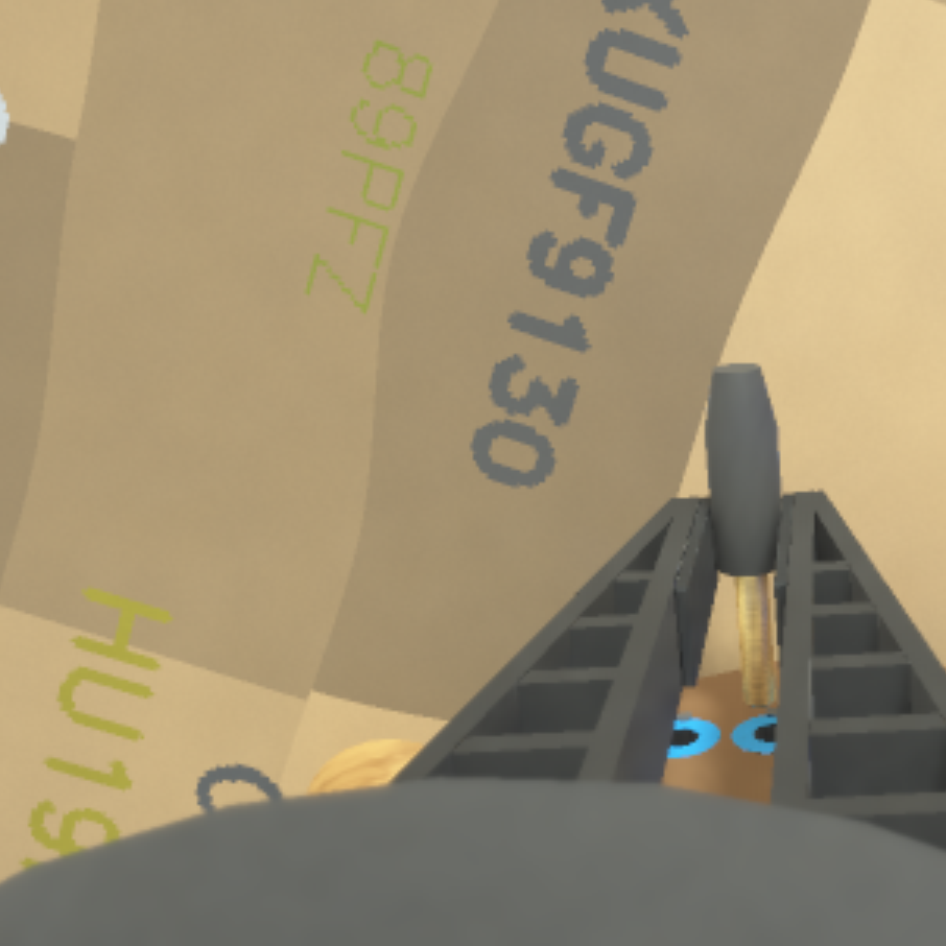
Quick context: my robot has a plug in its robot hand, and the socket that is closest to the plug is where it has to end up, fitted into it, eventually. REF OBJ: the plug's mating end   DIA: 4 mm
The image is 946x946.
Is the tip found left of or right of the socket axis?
Left

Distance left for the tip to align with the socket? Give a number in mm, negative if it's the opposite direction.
-1

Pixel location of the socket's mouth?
(771, 733)

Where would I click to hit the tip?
(760, 702)

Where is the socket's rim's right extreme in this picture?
(790, 731)

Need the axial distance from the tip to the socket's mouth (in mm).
4 mm

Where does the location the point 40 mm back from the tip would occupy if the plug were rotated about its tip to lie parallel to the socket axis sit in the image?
(737, 382)

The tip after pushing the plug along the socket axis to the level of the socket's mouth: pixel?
(762, 733)

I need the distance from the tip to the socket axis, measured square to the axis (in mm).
1 mm
